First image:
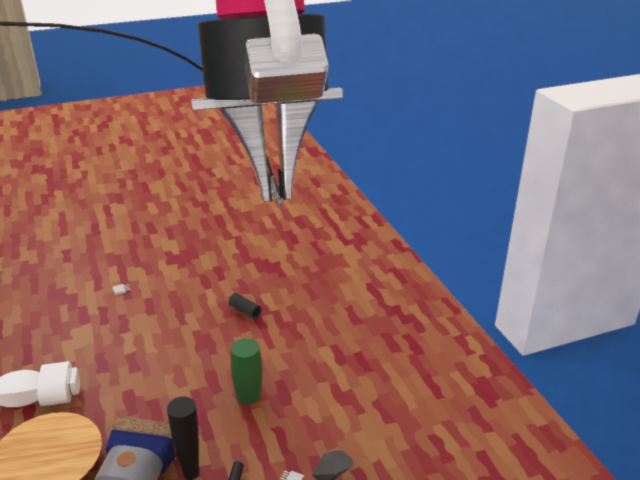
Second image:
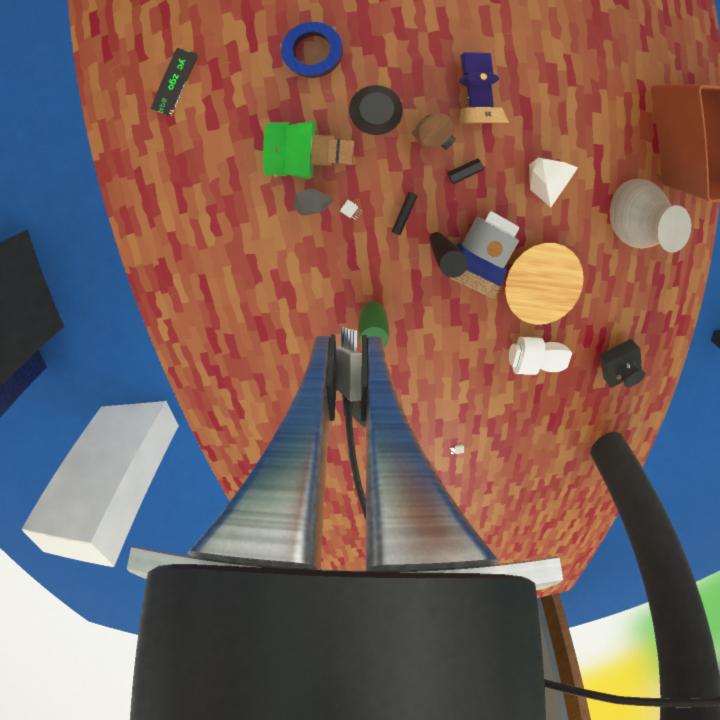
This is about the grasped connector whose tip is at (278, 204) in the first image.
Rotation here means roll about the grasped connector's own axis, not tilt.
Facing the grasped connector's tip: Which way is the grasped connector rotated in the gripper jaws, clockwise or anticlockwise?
anticlockwise

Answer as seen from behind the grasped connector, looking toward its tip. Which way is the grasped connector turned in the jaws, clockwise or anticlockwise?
clockwise

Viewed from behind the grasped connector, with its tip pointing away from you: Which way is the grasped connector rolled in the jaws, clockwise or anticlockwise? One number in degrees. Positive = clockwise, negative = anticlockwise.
20
